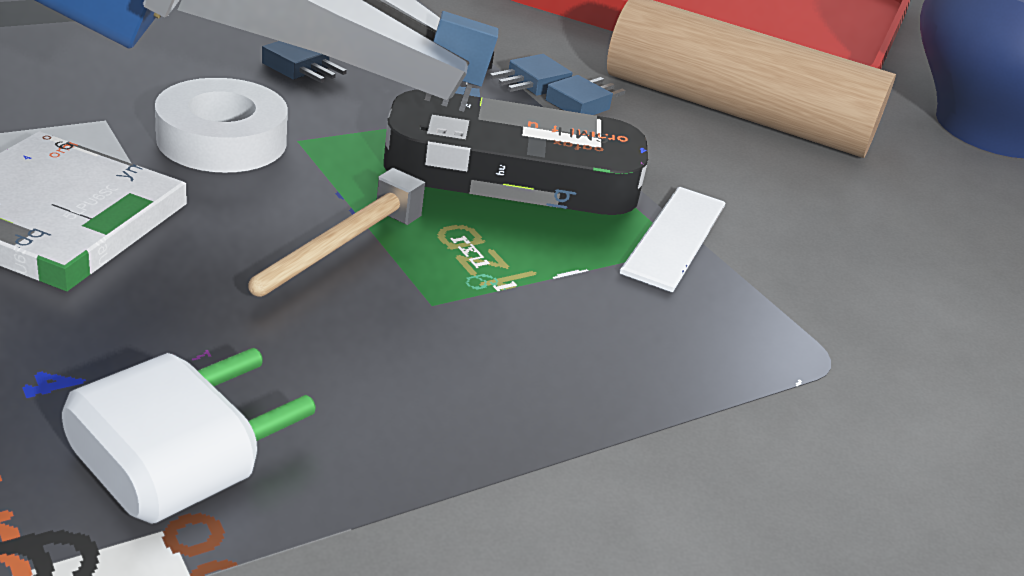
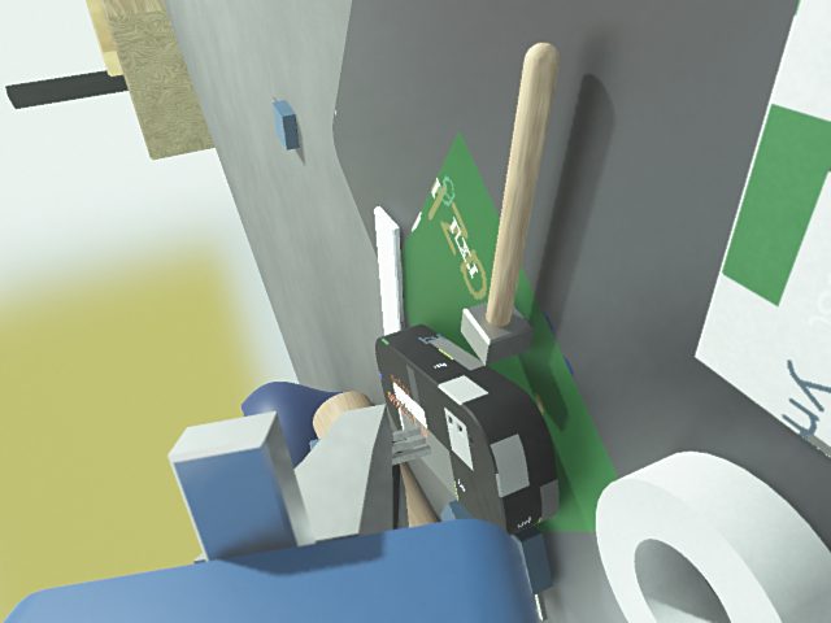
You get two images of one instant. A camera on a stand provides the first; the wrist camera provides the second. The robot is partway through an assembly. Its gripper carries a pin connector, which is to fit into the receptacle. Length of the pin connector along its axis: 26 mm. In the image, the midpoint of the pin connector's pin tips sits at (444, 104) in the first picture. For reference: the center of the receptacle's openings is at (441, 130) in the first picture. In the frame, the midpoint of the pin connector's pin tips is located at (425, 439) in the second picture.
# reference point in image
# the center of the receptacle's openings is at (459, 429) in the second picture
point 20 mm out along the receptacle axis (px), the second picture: (381, 460)
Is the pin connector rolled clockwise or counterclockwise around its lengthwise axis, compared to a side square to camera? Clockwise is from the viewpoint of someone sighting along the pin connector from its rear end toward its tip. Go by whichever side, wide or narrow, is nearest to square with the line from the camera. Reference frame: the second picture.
clockwise
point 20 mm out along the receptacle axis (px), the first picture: (449, 67)
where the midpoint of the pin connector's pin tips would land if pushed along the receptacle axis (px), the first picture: (441, 132)
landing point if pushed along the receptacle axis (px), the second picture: (459, 426)
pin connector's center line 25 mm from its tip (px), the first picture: (469, 25)
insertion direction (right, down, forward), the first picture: [-0.14, 0.81, 0.57]
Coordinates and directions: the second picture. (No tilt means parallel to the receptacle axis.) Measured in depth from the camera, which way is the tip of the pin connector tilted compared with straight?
Toward the camera
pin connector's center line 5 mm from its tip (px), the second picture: (404, 445)
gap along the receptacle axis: 8.9 mm
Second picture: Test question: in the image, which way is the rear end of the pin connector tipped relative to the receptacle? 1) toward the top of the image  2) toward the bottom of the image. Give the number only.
1
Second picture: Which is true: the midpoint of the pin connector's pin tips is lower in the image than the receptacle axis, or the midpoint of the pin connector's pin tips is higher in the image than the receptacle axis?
higher
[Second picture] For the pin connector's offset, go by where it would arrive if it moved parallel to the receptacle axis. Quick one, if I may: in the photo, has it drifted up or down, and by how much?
Up, 0.9 mm
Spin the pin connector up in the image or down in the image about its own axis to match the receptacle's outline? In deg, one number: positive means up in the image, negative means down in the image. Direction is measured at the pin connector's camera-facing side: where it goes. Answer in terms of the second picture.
-2
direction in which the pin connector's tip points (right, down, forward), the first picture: [-0.30, 0.77, 0.56]
